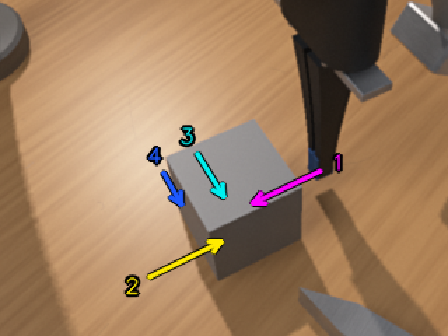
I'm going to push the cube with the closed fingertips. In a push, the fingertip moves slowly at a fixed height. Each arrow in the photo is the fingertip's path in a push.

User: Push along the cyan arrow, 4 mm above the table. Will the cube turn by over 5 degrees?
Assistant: No
